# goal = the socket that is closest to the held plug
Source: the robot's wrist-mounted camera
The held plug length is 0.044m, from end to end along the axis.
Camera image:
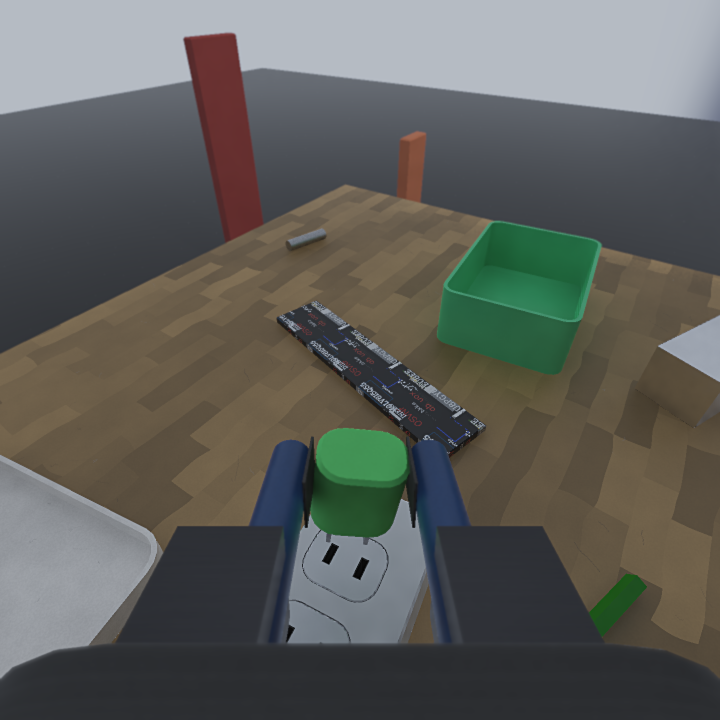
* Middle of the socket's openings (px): (345,561)
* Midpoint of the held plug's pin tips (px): (346,535)
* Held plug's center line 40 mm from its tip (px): (362,462)
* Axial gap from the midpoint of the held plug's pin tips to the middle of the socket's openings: 19 mm
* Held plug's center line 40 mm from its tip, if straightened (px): (344,464)
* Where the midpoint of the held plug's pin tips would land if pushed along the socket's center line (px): (347,561)

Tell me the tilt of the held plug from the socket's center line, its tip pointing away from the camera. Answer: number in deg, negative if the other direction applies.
-1

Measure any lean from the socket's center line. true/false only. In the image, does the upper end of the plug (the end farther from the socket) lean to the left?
false

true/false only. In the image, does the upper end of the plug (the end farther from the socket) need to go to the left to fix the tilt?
true

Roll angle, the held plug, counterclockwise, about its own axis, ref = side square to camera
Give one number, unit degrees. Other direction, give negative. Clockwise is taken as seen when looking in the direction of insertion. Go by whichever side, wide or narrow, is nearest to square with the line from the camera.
10

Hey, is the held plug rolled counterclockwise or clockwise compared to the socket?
Counterclockwise
